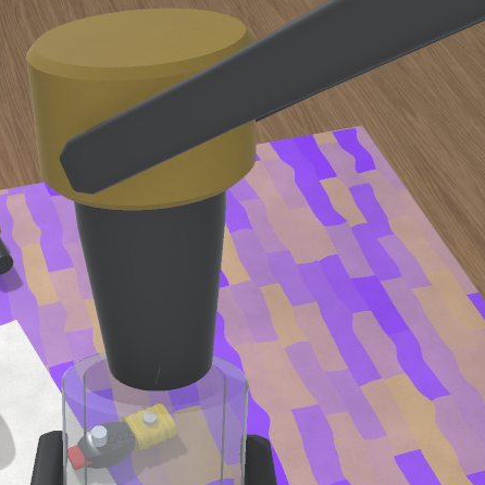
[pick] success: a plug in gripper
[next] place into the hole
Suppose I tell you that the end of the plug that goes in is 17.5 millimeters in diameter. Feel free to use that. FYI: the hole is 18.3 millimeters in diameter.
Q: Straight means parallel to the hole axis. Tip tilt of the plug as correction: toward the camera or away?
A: As correction, the tip should be tilted 12° toward the camera.

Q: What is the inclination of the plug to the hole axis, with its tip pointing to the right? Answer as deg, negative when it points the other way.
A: 4

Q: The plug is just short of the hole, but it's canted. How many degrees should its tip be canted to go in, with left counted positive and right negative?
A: +4°

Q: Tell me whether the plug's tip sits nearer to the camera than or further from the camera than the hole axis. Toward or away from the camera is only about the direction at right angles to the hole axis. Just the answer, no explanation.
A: further

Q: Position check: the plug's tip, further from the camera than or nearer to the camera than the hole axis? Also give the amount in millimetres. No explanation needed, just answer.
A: further, 2 mm
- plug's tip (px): (160, 361)
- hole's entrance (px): (154, 377)
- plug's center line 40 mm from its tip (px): (140, 50)
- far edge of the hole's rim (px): (155, 352)
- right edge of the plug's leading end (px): (212, 359)
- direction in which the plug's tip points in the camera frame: [0.09, 0.85, 0.52]
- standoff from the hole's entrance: 2 mm
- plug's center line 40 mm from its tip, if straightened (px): (164, 37)
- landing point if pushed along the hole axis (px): (160, 373)
